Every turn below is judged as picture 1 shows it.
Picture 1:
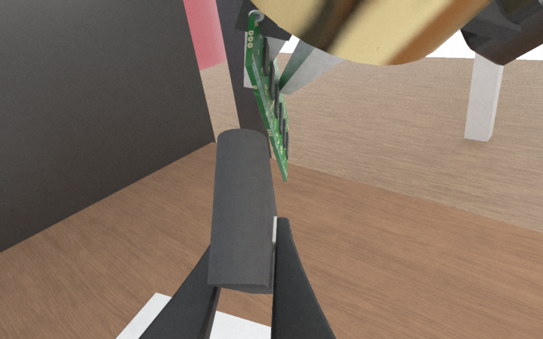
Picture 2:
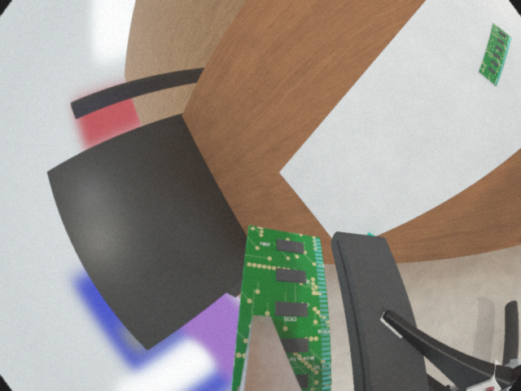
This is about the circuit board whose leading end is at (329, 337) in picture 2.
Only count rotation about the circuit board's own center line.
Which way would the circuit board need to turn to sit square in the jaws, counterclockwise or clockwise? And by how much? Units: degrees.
Clockwise, 26°
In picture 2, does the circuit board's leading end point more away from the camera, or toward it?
Away
